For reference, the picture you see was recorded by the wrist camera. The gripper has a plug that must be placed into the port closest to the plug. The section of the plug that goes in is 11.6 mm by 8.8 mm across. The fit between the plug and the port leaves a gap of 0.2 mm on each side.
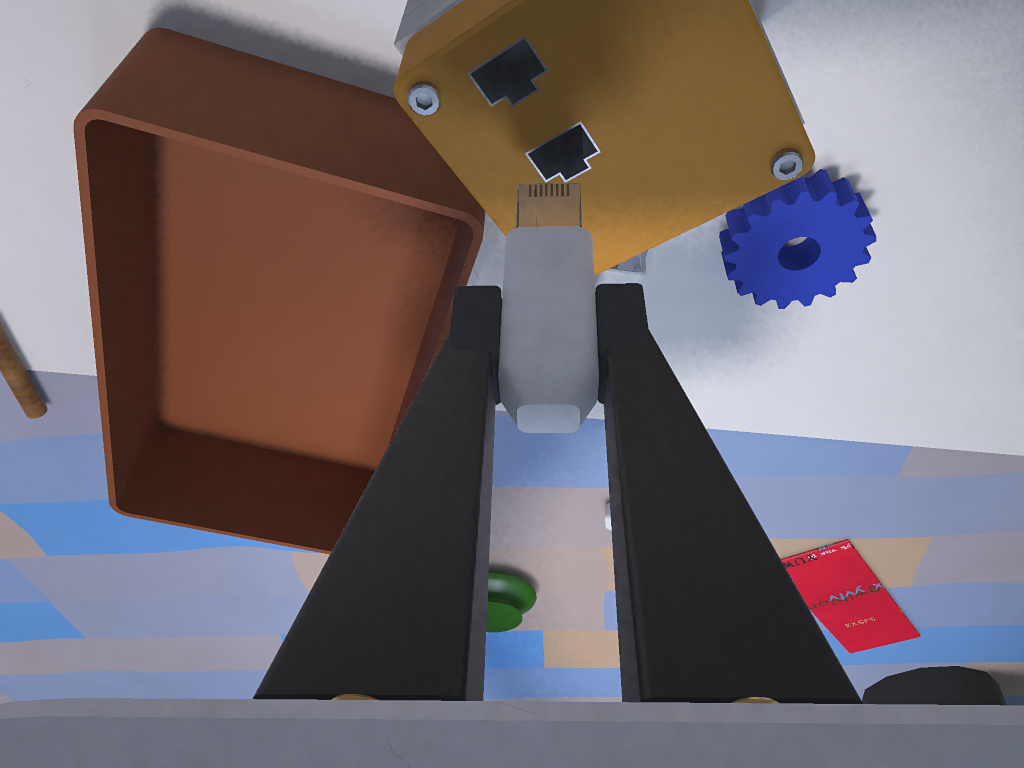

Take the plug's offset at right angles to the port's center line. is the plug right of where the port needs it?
no
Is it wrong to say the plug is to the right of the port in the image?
Yes
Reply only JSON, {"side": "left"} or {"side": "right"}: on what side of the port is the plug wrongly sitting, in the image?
{"side": "left"}
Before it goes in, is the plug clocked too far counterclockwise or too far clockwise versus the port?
clockwise
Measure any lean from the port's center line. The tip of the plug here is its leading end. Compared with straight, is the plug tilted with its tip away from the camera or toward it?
It's tilted with its tip toward the camera.
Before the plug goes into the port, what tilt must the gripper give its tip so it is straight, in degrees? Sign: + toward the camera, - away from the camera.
-5.1°
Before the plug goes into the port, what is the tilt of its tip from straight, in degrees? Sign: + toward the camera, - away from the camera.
+5.1°
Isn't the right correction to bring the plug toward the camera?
Yes
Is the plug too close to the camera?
No.
